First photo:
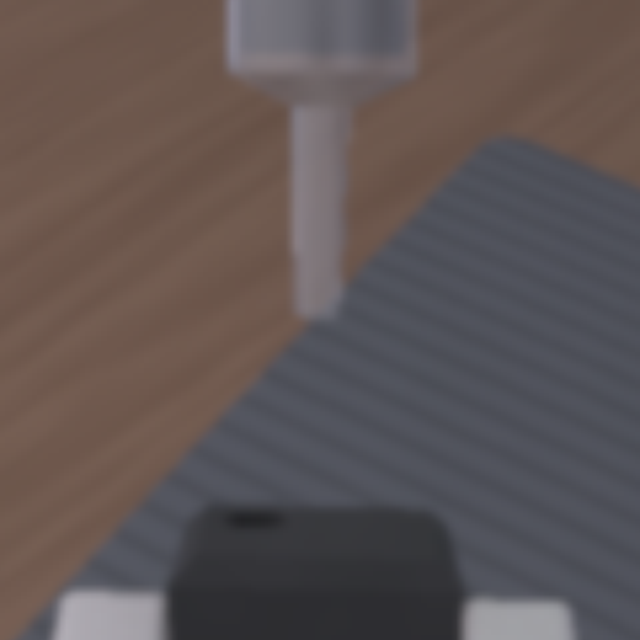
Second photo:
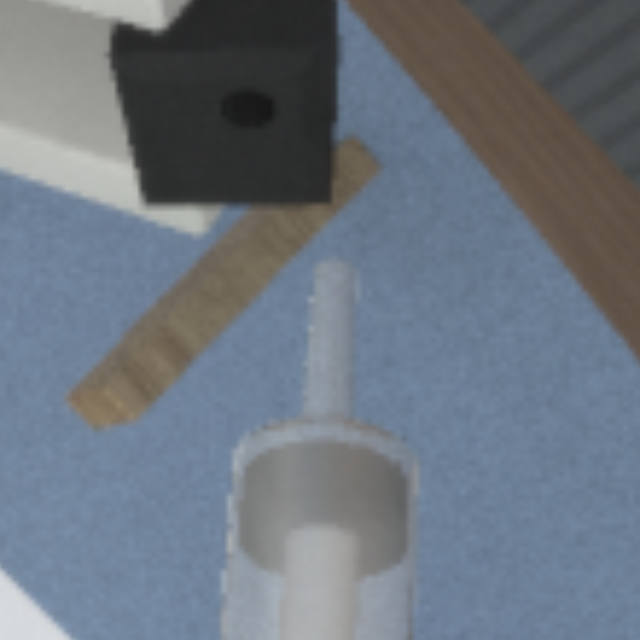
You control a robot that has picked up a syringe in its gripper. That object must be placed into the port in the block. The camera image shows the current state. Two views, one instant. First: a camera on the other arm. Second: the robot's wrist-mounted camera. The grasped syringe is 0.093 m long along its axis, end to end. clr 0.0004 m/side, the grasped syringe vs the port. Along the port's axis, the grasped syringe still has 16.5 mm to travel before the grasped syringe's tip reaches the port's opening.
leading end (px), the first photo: x=317, y=314
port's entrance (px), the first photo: x=254, y=519
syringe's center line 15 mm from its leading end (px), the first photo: x=320, y=143
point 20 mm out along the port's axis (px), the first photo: x=257, y=284
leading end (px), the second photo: x=335, y=272
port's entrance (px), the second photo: x=247, y=109
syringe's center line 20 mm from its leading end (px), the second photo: x=326, y=453
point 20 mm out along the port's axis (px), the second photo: x=233, y=270
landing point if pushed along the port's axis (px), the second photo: x=342, y=141
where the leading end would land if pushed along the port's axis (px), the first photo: x=313, y=495
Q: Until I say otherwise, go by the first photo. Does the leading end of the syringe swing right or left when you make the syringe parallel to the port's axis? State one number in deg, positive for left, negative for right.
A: 0
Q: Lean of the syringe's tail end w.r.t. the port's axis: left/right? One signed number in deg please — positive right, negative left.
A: 0
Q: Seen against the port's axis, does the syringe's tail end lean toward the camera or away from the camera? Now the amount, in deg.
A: 0°
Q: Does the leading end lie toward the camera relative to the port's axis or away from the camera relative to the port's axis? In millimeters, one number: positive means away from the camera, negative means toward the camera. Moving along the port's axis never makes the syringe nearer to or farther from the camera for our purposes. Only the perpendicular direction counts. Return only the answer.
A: 8.7
